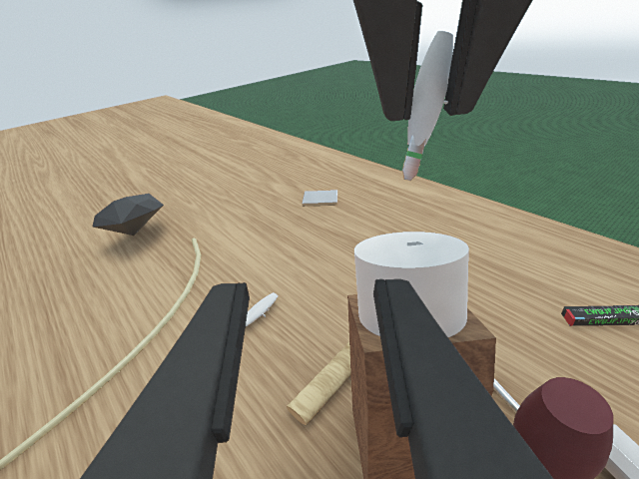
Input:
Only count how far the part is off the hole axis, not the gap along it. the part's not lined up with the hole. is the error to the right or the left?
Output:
to the left

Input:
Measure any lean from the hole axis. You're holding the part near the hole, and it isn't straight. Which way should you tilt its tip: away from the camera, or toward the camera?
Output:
away

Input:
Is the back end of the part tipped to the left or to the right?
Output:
right

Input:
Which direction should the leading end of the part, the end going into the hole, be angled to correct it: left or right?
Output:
right

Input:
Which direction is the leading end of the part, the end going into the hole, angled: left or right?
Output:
left
